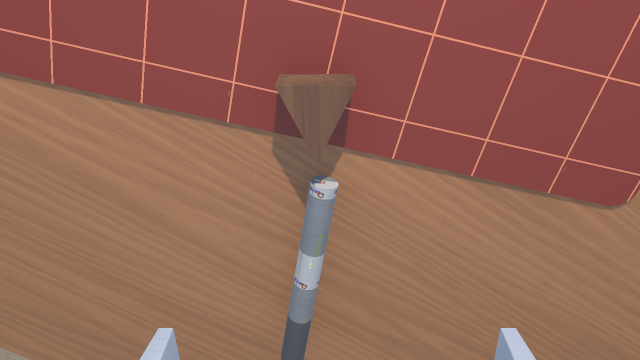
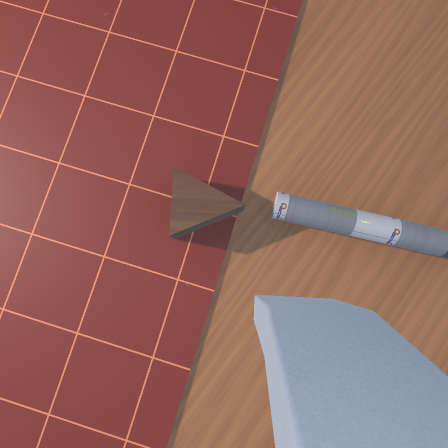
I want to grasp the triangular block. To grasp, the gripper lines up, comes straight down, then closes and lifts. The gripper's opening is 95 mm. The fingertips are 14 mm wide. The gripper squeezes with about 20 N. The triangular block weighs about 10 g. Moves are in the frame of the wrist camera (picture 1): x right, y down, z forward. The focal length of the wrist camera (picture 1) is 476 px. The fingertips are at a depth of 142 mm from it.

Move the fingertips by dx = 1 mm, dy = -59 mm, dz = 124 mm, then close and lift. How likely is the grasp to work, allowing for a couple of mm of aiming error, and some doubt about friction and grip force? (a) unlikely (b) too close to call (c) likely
a

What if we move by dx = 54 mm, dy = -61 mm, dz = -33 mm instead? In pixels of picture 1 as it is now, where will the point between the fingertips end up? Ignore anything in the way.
(578, 125)
